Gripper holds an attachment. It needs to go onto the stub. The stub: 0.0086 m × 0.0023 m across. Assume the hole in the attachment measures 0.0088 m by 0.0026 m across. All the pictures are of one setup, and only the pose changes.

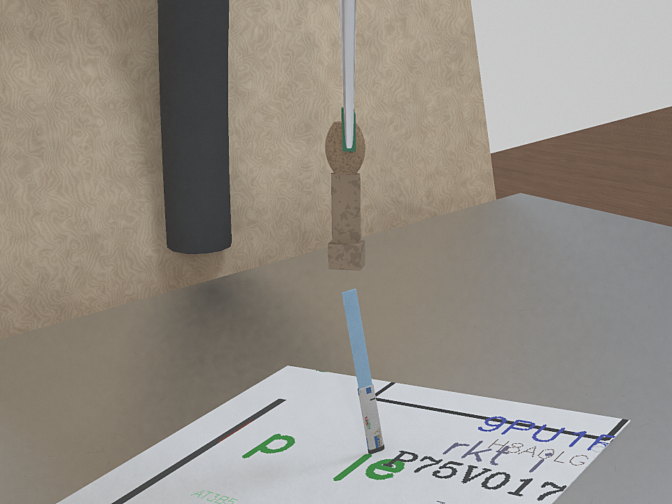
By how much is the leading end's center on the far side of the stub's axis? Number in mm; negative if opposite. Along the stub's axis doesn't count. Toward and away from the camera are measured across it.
11.2

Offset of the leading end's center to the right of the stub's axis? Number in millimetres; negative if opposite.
1.1

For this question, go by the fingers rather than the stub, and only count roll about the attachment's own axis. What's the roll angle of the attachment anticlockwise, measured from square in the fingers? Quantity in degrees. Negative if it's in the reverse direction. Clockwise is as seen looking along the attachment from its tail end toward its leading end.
-14

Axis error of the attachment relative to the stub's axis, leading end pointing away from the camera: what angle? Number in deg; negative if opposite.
-1
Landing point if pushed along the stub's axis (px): (349, 284)
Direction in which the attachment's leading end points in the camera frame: [0.02, 0.97, 0.25]

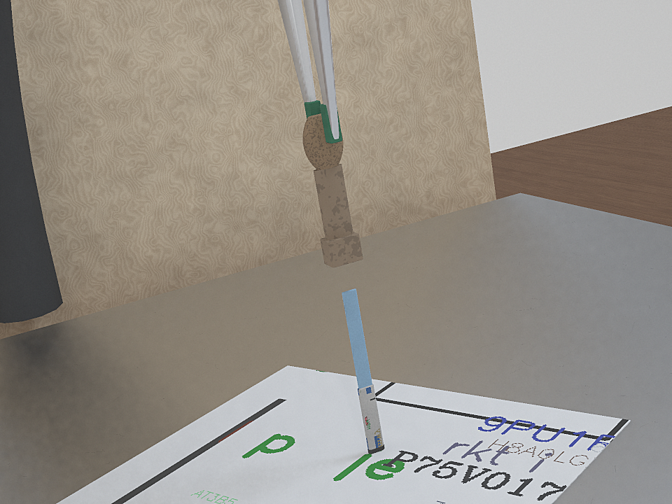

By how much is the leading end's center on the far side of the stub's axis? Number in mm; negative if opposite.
0.0

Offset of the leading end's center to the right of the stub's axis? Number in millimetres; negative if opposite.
0.0

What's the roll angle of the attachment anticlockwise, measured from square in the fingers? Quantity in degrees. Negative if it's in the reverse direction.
0

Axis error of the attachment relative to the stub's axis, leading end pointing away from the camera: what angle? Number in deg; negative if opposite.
0
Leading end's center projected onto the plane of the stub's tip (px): (348, 291)
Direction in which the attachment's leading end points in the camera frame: [0.17, 0.95, 0.27]
